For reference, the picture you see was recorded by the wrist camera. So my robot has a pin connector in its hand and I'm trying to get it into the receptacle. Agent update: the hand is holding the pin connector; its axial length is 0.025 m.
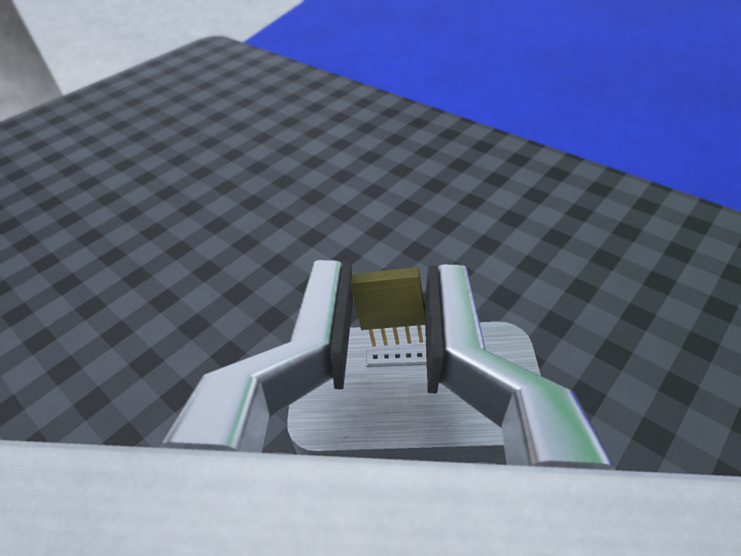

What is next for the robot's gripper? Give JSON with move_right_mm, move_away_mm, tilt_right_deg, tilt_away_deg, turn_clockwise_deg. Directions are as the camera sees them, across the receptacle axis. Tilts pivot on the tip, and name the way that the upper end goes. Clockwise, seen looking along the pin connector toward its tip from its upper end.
{"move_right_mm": -0.2, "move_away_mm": 3.3, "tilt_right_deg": 6, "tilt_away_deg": -13, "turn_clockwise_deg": -3}

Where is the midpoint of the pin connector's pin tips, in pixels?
x=397, y=343

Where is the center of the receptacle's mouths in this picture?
x=397, y=355

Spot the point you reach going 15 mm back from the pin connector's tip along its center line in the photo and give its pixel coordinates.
x=389, y=302

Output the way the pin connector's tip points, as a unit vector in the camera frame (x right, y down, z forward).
[0.18, 0.82, 0.54]
